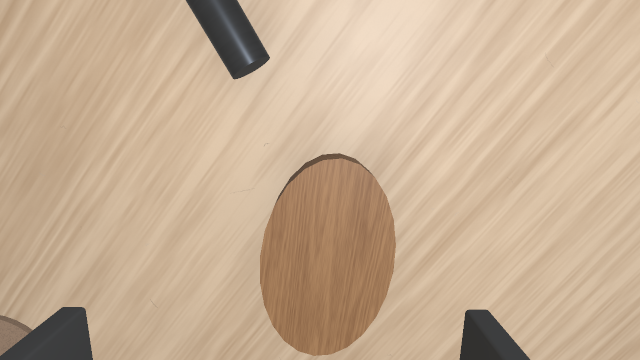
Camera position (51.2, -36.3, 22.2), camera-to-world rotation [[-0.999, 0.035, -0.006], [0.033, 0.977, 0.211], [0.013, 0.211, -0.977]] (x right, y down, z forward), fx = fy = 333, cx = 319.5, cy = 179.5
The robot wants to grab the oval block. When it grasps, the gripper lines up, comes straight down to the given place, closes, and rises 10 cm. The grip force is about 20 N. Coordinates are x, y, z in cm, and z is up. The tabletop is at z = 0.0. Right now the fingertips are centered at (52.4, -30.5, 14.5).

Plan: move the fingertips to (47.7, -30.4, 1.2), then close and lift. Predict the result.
A finger hits the oval block on the way in.
